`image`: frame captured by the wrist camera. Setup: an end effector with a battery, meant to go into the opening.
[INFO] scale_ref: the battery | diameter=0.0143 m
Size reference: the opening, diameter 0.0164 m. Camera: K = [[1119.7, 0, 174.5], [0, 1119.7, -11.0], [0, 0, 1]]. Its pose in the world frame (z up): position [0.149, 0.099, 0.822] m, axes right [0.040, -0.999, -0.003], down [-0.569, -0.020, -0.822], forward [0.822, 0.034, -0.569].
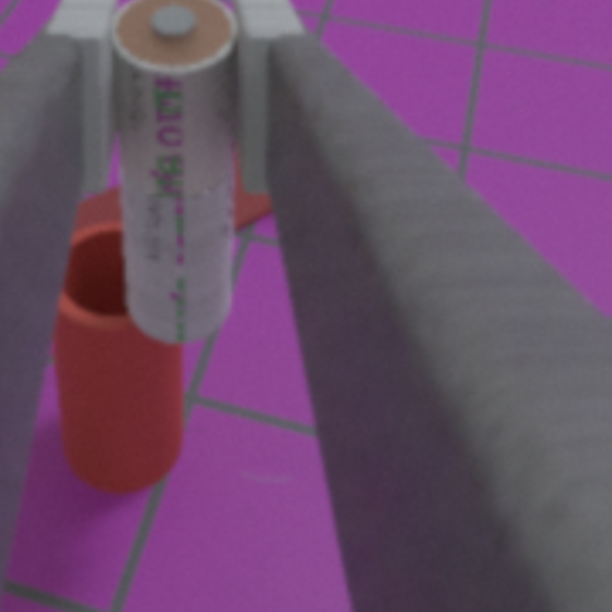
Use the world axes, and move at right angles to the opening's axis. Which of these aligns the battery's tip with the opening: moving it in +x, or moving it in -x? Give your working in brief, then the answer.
Move right ≈ -9.1 mm, along [0.08, -1.00, 0.00]
Move away from the camera ≈ 8.2 mm, along [1.00, 0.08, 0.00]
x: -9.1 × 0.08 + 8.2 × 1.0 = 7.5 mm
So: +x
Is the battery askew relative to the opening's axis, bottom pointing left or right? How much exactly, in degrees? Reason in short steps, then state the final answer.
Bottom at x=179, y=300
50 mm back along its center line: x=173, y=26
If it were straight, that would be at x=178, y=9
The difference has a component of 6.3 px left
At about 8.86 px/mm, that's 6.3 / 8.86 = 0.7 mm
Its back end leans asin(0.7 / 50) = 1° that way, so its bottom points right
So: right, 1 degree
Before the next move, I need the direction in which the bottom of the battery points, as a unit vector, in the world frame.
[0.06, -0.01, -1.00]
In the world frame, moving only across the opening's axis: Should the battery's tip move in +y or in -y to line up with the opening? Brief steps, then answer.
Move right ≈ -9.1 mm, along [0.08, -1.00, 0.00]
Move away from the camera ≈ 8.2 mm, along [1.00, 0.08, 0.00]
y: -9.1 × -1.0 + 8.2 × 0.08 = 9.8 mm
So: +y
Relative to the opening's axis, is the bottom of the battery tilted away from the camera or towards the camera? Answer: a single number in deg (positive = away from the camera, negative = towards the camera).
4
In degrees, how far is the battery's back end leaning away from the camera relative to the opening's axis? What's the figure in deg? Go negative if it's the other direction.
-4
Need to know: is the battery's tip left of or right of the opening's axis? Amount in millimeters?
right, 9.1 mm
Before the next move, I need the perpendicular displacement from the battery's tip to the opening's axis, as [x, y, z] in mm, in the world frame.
[7.4, 9.8, 0.0]
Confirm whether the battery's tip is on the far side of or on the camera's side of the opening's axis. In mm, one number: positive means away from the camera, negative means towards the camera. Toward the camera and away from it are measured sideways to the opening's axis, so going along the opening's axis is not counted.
-8.2
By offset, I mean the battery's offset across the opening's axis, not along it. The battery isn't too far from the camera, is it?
No, it isn't.
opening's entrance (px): x=114, y=271
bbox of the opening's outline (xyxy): [58, 229, 170, 316]
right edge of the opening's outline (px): x=170, y=269
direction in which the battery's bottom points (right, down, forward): [0.01, 0.78, 0.62]
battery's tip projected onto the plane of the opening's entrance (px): x=179, y=314
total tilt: 4 degrees
